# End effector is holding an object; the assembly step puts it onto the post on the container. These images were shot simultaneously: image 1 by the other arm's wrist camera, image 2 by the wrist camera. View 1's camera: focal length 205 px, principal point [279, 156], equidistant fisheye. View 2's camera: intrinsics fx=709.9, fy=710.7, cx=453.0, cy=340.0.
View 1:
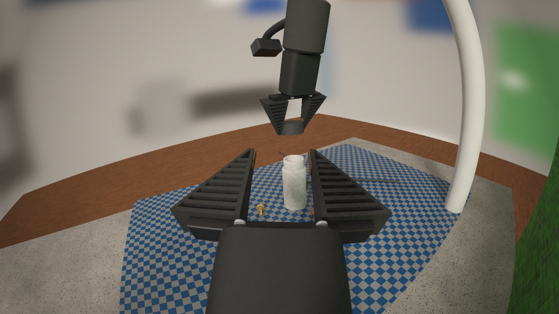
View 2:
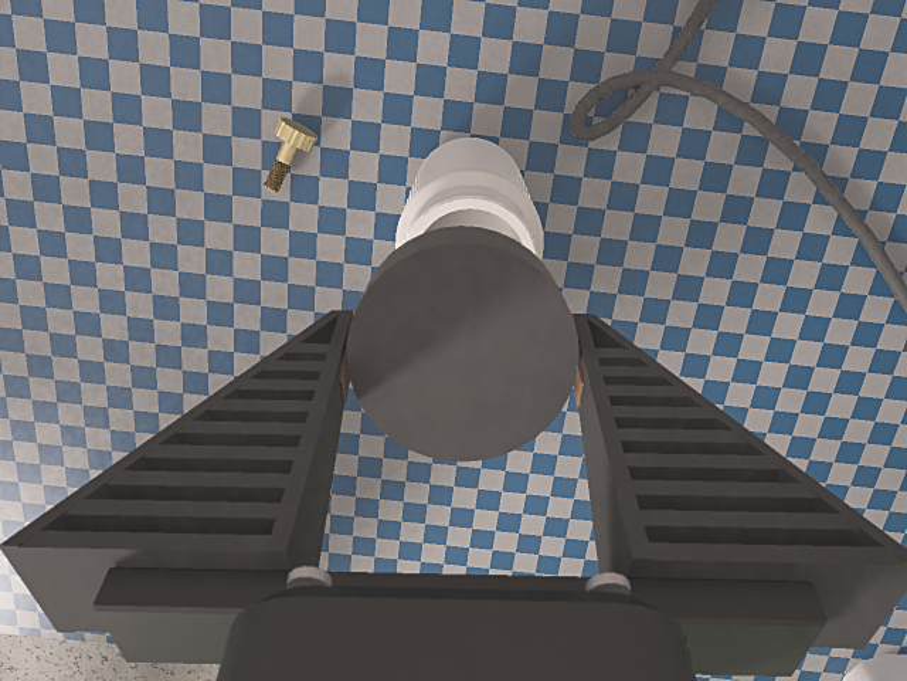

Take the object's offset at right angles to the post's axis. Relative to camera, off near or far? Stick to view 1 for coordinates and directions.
Near
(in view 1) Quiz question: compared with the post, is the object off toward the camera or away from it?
Toward it
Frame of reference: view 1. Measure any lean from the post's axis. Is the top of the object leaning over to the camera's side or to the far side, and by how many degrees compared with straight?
To the far side, 3 degrees.
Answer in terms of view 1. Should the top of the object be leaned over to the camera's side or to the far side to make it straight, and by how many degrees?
To the camera's side, 3 degrees.
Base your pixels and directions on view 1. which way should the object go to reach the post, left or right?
right
